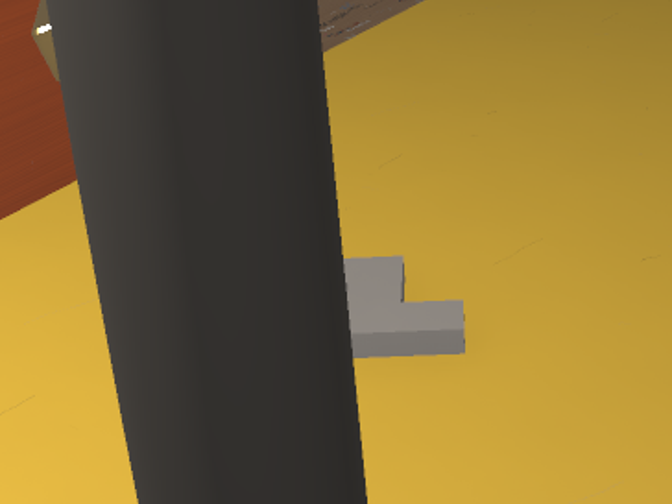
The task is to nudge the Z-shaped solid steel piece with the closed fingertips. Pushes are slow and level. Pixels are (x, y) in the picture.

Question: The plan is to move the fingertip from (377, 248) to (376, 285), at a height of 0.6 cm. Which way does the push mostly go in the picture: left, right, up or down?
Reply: down

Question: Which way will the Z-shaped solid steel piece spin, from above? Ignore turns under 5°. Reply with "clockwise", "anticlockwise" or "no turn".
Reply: no turn
